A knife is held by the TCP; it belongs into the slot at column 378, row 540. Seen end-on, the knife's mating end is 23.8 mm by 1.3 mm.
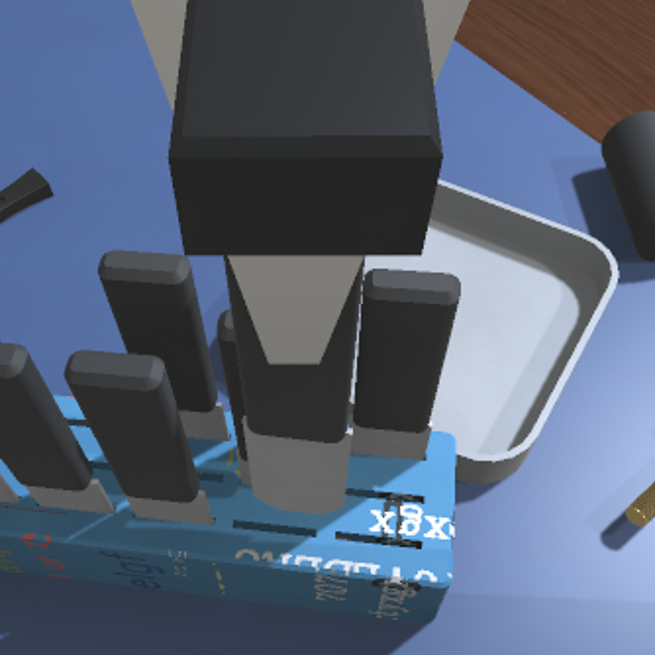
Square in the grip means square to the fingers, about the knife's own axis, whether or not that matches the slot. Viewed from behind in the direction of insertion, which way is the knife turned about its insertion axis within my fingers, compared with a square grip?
Clockwise
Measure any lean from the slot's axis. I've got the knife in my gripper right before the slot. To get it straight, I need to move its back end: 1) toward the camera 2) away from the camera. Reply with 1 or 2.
2
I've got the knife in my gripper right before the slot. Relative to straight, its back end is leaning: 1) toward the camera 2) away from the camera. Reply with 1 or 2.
1
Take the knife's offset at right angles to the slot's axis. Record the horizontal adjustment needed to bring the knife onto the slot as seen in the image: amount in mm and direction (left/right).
22.6 mm right
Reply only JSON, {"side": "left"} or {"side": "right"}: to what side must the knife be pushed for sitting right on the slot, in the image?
{"side": "right"}
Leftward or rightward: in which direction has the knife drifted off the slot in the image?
Leftward
